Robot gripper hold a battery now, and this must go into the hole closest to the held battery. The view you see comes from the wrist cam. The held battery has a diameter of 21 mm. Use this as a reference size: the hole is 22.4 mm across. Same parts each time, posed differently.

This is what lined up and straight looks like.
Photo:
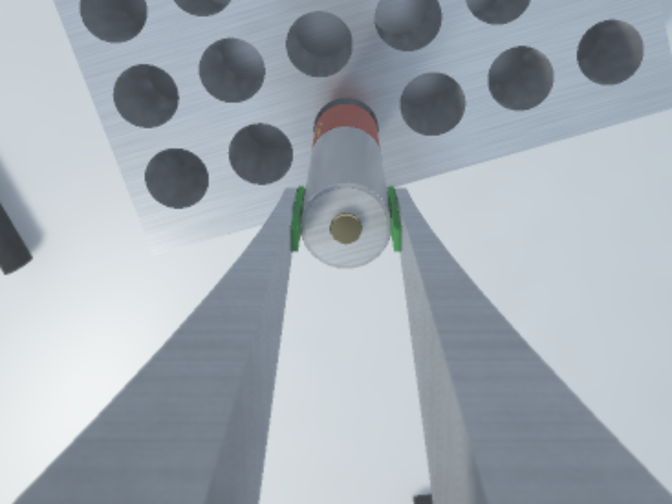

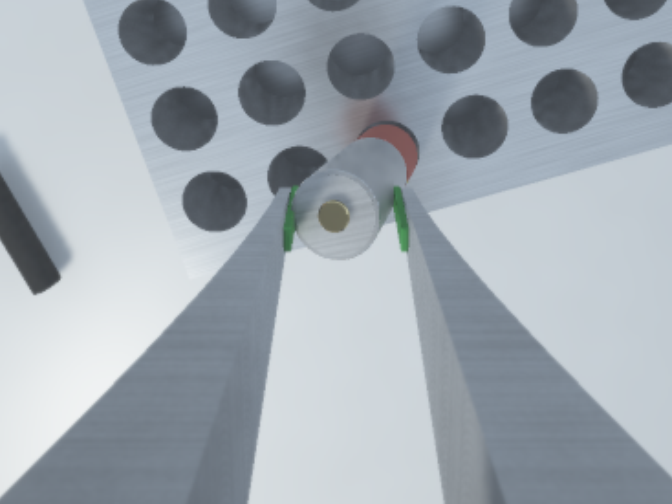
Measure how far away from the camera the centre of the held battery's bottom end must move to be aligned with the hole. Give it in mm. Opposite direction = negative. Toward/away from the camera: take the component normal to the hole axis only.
-0.1
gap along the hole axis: 2.7 mm

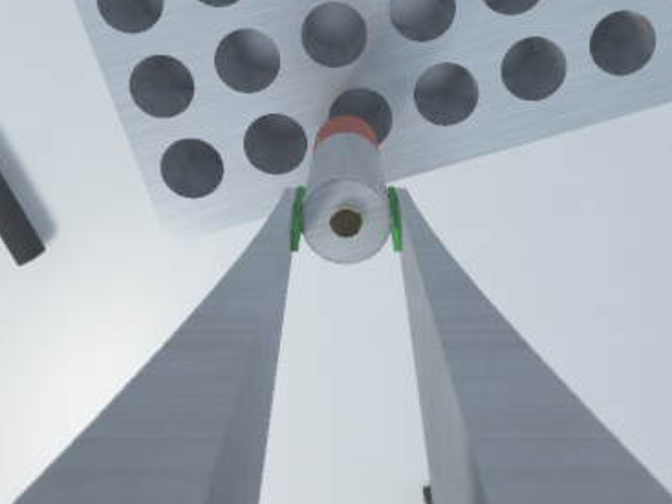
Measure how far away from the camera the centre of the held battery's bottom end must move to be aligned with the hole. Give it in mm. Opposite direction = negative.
-6.7
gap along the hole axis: 7.7 mm

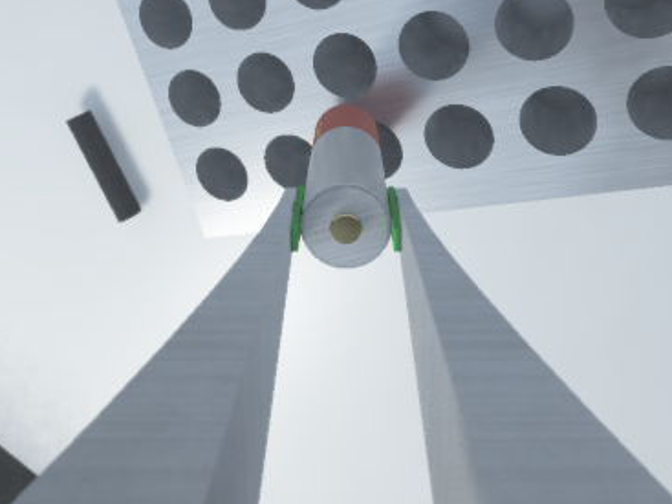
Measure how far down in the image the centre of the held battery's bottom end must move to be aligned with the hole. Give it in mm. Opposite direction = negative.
6.5
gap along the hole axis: 3.5 mm

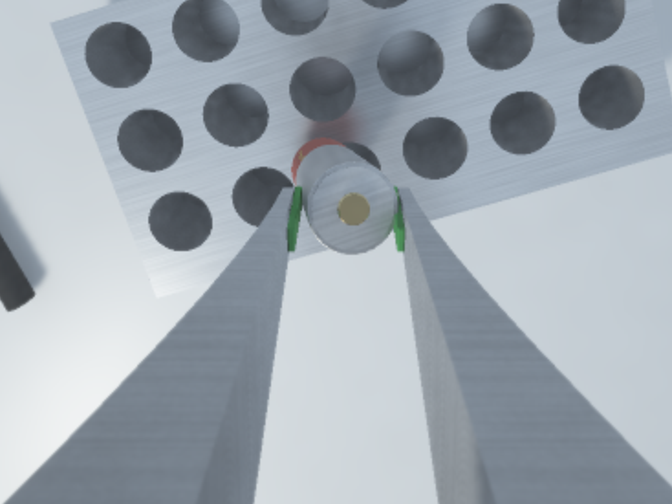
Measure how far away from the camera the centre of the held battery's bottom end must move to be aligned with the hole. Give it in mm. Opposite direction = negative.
3.0
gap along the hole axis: 5.1 mm
